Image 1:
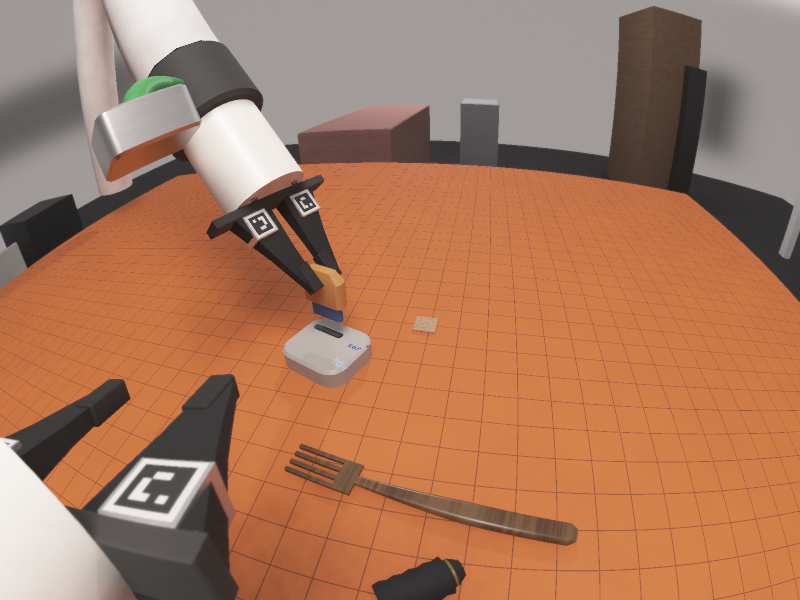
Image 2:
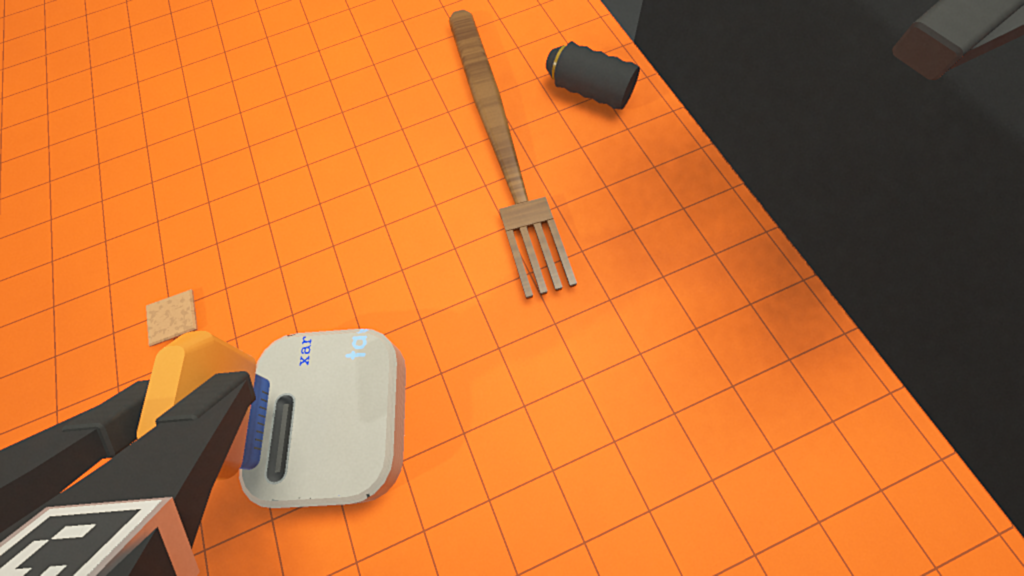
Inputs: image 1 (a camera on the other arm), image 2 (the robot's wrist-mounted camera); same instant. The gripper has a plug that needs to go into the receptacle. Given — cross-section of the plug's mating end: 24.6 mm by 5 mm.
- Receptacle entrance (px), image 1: x=328, y=330
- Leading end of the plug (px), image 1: x=328, y=315
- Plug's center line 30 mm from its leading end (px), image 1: x=322, y=277
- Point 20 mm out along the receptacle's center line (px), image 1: x=324, y=307
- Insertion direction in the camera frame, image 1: [0.05, 0.81, 0.58]
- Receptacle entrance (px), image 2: x=280, y=437
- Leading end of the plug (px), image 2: x=256, y=422
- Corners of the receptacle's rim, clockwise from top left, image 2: x=277, y=395, x=294, y=394, x=284, y=481, x=265, y=482
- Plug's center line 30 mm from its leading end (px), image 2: x=182, y=398
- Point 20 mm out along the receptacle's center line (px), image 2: x=241, y=429
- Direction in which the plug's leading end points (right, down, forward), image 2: [0.05, 0.43, 0.90]
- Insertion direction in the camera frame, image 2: [0.07, 0.39, 0.92]
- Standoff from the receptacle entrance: 13.9 mm
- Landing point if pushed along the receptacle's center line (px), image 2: x=282, y=427
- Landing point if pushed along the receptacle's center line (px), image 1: x=331, y=332
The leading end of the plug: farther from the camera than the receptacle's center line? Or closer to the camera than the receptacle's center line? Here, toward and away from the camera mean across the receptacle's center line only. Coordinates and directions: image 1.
Closer
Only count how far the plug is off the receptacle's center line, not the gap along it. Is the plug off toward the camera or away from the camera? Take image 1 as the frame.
toward the camera
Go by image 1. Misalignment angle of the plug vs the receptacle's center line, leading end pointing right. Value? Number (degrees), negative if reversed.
-1.1
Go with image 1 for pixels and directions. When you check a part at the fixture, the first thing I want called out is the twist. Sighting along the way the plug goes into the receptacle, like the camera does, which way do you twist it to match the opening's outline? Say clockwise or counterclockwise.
clockwise
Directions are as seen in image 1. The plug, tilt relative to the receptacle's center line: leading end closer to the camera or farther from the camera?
Farther
